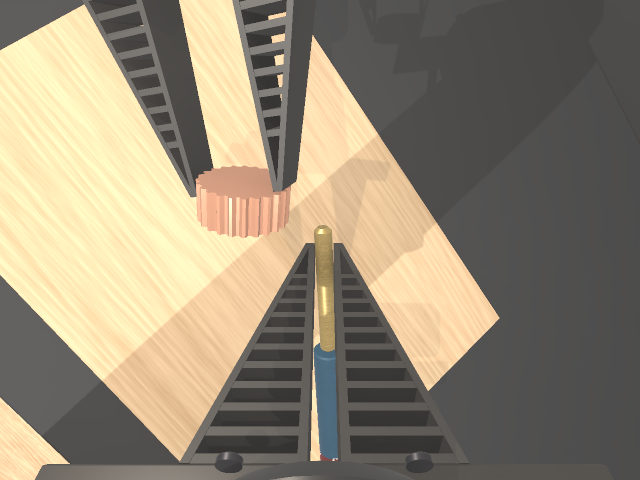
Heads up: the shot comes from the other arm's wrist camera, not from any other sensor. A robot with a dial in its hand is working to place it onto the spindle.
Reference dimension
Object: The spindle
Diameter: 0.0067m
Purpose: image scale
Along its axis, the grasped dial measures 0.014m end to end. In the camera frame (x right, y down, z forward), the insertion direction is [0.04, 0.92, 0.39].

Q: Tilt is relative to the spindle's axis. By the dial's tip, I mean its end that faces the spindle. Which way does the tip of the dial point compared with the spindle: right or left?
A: Left
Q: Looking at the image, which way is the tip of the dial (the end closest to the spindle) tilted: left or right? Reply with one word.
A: left
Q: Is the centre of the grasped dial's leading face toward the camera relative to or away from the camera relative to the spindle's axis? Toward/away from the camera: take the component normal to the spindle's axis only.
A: Away
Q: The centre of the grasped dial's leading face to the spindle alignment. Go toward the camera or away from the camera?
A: Toward
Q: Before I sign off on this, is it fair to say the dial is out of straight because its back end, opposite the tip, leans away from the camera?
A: No
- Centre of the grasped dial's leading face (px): (243, 216)
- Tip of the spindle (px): (322, 226)
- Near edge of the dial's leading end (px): (241, 236)
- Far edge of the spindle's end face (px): (322, 225)
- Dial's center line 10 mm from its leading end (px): (244, 191)
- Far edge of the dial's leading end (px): (246, 200)
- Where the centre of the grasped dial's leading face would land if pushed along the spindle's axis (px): (245, 225)
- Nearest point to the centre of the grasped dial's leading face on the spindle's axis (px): (322, 217)
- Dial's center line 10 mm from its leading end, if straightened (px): (240, 190)
